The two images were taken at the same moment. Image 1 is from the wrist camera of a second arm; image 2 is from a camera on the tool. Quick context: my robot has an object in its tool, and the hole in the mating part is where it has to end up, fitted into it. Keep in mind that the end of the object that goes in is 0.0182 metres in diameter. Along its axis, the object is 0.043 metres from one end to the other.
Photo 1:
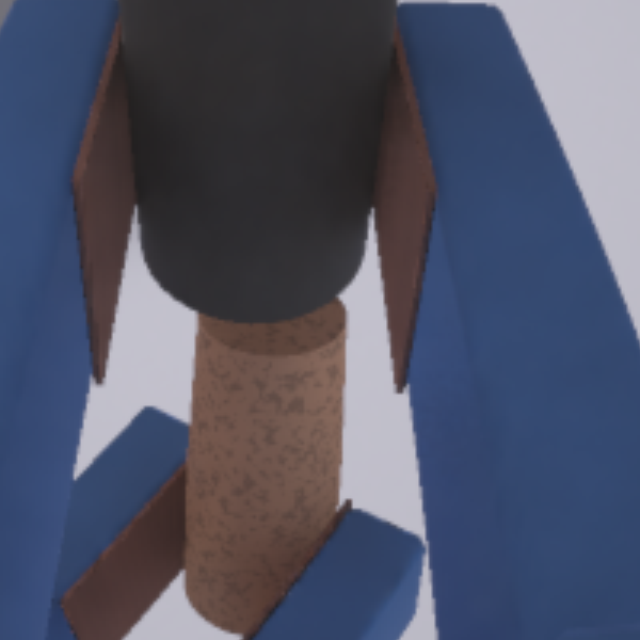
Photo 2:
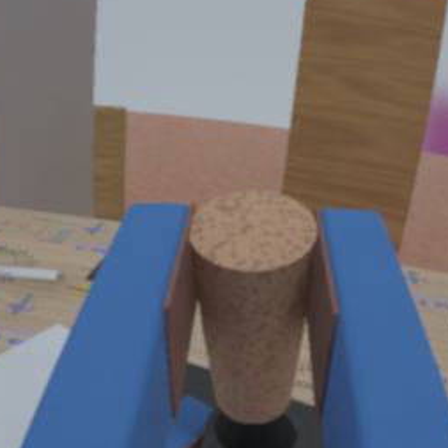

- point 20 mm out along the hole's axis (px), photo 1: (250, 358)
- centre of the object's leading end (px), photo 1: (272, 312)
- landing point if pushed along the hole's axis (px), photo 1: (275, 243)
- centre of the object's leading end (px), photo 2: (253, 391)
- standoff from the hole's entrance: 10.7 mm
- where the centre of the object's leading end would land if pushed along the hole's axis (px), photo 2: (245, 427)
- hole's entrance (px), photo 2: (255, 430)
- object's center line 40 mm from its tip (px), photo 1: (258, 566)
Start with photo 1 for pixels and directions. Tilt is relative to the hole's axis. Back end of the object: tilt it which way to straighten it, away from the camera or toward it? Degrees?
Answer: Away from the camera, 17°
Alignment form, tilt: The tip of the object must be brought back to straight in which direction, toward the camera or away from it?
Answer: The tip must be brought back 17° toward the camera.
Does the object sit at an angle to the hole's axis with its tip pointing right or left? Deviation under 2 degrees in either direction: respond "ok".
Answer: ok
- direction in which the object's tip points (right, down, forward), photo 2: [0.03, 0.69, 0.73]
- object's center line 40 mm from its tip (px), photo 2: (252, 242)
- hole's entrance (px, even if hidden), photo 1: (253, 237)
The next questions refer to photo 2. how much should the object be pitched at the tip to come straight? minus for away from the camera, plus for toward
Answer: +16°
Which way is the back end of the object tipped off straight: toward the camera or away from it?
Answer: The back end is tipped toward the camera.
